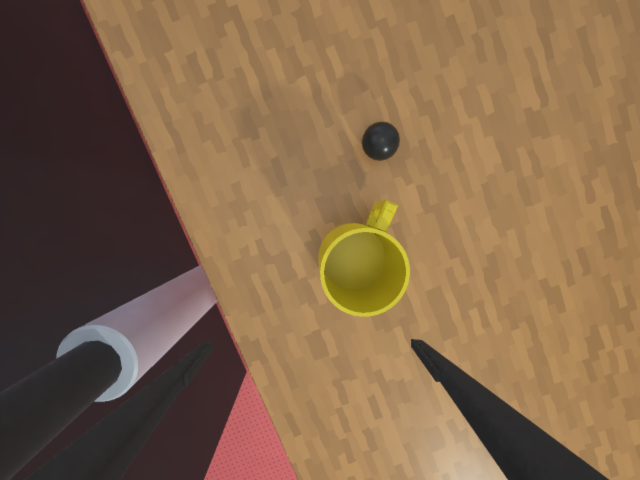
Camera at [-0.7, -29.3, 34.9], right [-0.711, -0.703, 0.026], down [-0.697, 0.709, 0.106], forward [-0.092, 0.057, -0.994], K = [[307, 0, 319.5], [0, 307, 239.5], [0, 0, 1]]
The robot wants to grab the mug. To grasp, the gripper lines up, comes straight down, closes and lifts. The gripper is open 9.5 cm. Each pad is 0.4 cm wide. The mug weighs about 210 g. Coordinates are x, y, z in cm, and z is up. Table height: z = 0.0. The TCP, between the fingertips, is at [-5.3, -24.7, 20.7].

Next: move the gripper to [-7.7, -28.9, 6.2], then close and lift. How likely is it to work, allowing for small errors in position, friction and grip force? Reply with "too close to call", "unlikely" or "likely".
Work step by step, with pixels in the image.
Open fingertips: [311, 263] and [410, 262]
Their height above the table: 6.2 cm
Way in: clear.
The fingers overlap it by 2.1 cm from their tips.
Width at the pads: 7.8 cm
Once gripped, the pads press on it head-on.
Weight: about 210 g
Center of mass: [359, 258], 0.2 cm horizontally from the middle of where it's gripped
The pads can hold that.
Answer: likely
